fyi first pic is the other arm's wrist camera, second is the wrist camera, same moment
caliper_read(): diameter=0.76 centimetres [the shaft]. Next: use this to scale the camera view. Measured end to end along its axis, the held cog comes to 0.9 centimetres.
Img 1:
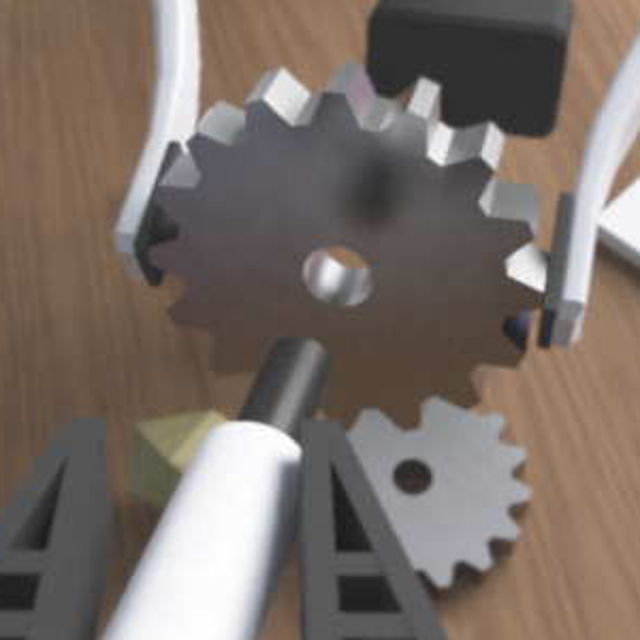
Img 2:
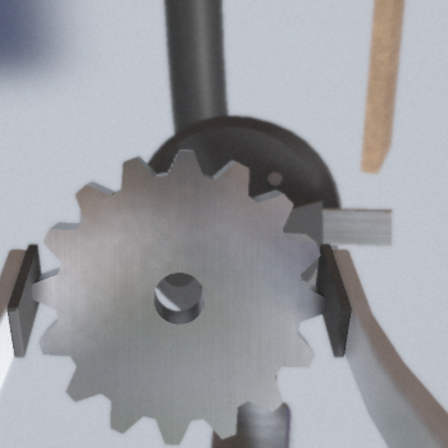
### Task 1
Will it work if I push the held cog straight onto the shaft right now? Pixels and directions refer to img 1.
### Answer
Yes. It's lined up and straight, so push it straight on.
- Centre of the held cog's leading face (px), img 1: [337, 277]
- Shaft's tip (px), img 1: [300, 364]
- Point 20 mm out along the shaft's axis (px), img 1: [339, 272]
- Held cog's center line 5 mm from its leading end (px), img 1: [346, 256]
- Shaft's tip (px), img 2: [179, 268]
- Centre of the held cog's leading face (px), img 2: [179, 286]
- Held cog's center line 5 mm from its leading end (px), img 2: [179, 293]
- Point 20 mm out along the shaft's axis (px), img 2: [179, 288]
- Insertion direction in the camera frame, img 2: [0.00, 0.02, 1.00]
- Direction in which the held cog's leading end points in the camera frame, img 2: [0.00, -0.01, 1.00]
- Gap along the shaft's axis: 19.0 mm
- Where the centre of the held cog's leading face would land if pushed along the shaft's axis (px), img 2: [179, 268]
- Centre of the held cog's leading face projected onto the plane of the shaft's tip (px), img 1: [300, 364]
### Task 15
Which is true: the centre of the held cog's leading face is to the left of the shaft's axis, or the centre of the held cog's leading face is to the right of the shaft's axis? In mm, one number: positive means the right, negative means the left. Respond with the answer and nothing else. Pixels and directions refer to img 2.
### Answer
0.0
